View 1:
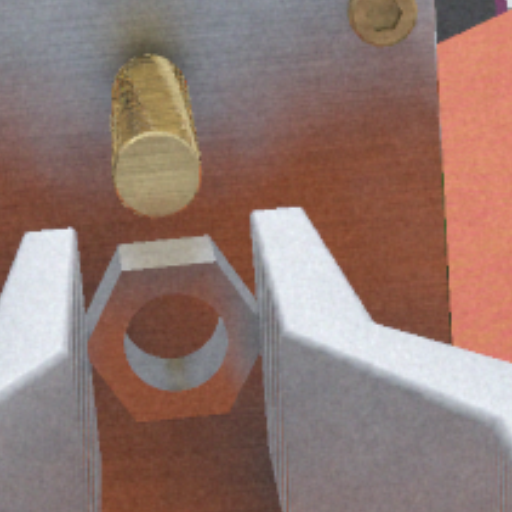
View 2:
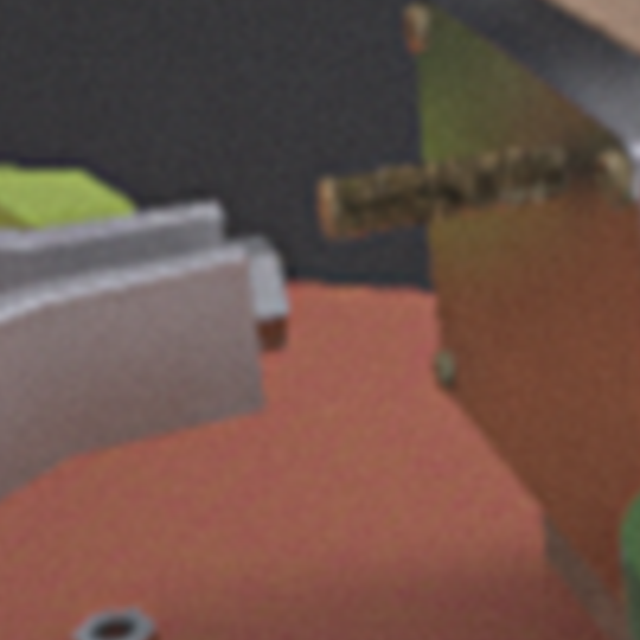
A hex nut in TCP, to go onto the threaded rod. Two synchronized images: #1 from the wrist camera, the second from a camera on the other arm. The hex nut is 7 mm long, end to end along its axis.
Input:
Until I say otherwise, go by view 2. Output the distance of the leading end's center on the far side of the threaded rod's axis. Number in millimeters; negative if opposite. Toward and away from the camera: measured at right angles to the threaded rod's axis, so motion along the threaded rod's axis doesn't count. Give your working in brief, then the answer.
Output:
View 2: leading end at (275, 292), threaded rod at (325, 210)
View 1: leading end at (170, 312), threaded rod at (157, 175)
Let g be the gap along the axis, d the offset away from view 2's camera, and s the offset downward in view 2
s ≈ 9.0 mm
In view 2 it looks 8.2 mm out along the axis: 0.98 g + 0.2 d = 8.2
In view 1 it looks 0.0 mm across the axis (right is positive): -0.94 d + 0.34 s = 0.0
Solving: g = 7.7 mm, d = 3.3 mm
So: 3.3
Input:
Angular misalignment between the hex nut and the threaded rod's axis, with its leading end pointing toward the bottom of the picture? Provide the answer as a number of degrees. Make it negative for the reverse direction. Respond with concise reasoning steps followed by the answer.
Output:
Leading end at (275, 292)
10 mm back along its center line: (200, 307)
If it were straight, that would be at (200, 306)
The difference has a component of 0.9 px toward the bottom of the picture
At about 7.98 px/mm, that's 0.9 / 7.98 = 0.1 mm
Its tail end leans asin(0.1 / 10) = 1° that way, so its leading end points toward the top of the picture
So: -1
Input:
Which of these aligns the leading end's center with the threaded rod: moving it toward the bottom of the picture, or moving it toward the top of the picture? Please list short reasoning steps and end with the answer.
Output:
Leading end at (275, 292), threaded rod at (325, 210)
Gap along the axis ≈ 7.7 mm
Pushed straight on, it lands at (332, 281)
Its miss has a component of 70.8 px toward the bottom of the picture
Scale that way ≈ 7.88 px/mm
Offset = 70.8 / 7.88 = 9.0 mm
So: up
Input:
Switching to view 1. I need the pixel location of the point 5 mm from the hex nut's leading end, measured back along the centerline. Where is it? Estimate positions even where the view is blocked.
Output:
(174, 334)
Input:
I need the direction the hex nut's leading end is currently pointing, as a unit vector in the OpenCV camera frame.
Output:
[-0.01, -0.25, 0.97]
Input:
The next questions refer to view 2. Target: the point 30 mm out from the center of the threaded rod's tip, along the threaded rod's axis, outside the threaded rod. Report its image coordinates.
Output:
(96, 251)
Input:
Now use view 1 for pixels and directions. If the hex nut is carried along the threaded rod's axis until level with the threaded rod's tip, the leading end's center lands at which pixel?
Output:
(167, 280)
